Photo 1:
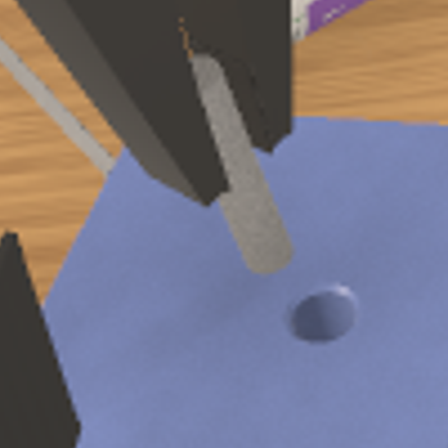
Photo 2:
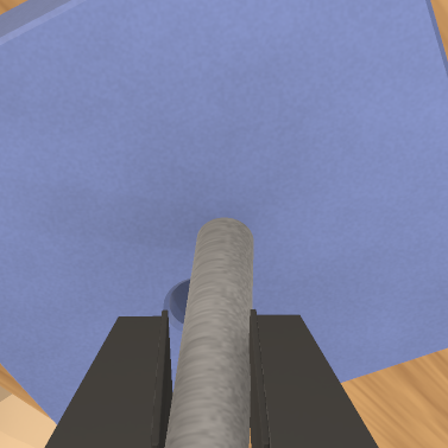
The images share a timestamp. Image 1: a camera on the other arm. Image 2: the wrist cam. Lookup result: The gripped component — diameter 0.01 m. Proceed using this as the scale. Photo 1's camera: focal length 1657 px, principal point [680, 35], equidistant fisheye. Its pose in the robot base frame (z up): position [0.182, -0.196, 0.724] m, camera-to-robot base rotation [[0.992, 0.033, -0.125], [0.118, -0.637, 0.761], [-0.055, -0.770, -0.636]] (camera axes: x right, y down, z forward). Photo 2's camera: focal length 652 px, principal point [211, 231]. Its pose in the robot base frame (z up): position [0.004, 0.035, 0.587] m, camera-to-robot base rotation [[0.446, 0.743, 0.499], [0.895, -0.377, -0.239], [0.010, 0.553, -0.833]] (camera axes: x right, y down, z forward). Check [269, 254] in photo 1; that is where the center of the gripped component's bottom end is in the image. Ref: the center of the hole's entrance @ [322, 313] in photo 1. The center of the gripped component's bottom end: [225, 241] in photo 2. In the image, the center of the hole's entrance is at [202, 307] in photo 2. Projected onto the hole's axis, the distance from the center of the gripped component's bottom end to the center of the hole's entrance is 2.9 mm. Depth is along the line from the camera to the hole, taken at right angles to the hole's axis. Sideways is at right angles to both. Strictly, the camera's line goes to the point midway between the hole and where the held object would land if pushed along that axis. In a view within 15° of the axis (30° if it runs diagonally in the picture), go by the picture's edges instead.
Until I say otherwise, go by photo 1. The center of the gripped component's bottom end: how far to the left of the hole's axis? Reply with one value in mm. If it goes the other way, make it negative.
6.4

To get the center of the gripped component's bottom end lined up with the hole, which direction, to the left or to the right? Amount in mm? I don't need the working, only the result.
6.4 mm right

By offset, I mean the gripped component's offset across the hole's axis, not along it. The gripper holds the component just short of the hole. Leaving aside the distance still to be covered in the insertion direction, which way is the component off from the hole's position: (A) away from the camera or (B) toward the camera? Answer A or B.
A

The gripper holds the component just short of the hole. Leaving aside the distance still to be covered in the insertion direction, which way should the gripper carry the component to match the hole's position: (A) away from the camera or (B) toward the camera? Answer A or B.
B

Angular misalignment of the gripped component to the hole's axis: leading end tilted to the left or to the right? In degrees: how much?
4° right

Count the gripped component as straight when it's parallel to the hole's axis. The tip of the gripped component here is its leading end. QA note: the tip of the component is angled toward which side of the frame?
Right
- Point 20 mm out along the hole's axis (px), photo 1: [300, 241]
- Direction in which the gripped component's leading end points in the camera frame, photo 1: [0.10, 0.73, 0.68]
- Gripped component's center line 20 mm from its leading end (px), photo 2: [218, 316]
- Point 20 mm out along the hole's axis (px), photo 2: [202, 384]
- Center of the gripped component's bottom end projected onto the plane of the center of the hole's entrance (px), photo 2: [224, 232]
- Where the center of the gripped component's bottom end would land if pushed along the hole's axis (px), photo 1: [272, 264]
